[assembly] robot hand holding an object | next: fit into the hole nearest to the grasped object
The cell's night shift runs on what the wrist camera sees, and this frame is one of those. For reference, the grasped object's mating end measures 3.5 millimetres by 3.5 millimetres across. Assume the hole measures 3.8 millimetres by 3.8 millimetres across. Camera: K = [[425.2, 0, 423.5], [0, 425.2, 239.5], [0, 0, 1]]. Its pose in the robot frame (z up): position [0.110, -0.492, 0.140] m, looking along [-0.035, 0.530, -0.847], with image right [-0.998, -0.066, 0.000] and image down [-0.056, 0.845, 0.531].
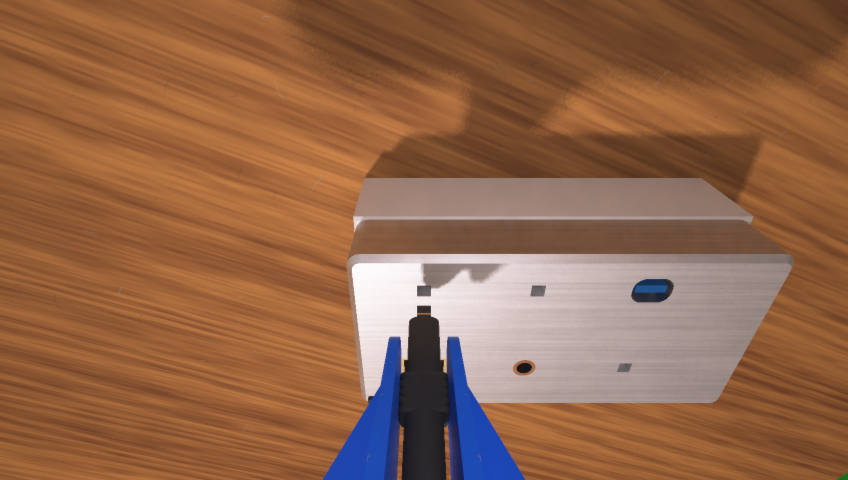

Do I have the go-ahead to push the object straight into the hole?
Yes. It's lined up and straight, so guide it straight in.

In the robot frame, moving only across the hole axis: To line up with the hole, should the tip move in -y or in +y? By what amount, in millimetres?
0.0 mm

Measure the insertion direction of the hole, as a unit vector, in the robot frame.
[0.00, 0.00, -1.00]

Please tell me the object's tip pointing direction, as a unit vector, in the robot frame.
[0.00, 0.00, -1.00]

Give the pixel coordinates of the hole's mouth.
[423, 291]

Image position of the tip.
[423, 310]

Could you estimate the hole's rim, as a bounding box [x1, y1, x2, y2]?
[416, 285, 431, 296]

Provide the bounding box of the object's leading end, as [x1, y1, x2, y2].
[417, 305, 430, 315]

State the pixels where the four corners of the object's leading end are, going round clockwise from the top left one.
[417, 305], [430, 305], [430, 315], [417, 315]

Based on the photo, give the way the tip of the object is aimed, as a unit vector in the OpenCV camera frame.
[0.00, -0.53, 0.85]

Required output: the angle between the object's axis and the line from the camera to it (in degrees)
41

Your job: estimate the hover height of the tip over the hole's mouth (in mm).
7.8

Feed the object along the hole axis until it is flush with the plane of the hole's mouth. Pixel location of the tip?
[423, 291]
